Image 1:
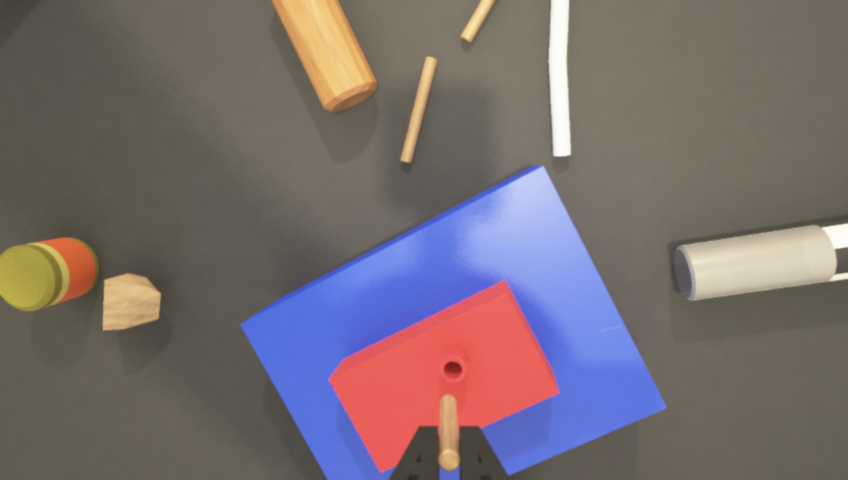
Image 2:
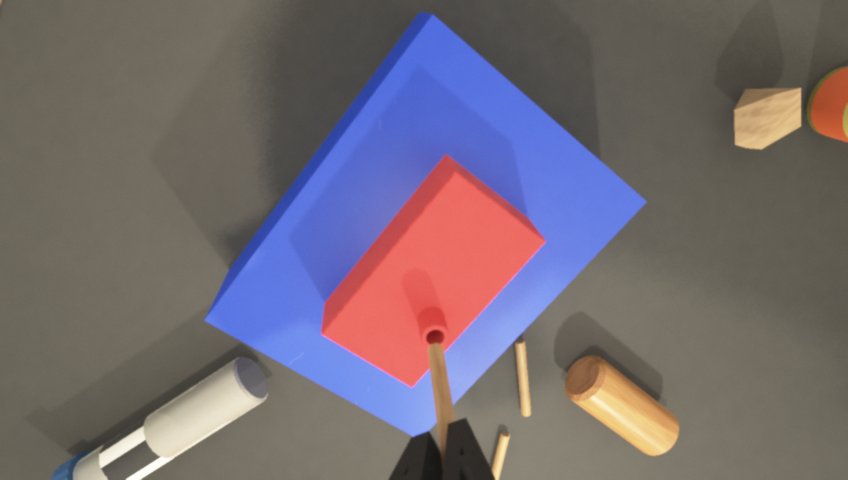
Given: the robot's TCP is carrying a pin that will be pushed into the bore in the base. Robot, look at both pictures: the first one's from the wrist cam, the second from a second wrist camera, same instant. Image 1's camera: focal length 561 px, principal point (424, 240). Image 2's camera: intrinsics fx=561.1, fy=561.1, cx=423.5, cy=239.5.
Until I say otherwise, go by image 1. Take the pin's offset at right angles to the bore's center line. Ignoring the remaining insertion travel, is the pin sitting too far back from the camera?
Yes.
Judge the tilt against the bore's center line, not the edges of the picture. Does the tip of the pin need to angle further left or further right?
Further right
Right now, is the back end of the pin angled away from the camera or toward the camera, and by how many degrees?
Toward the camera, 8 degrees
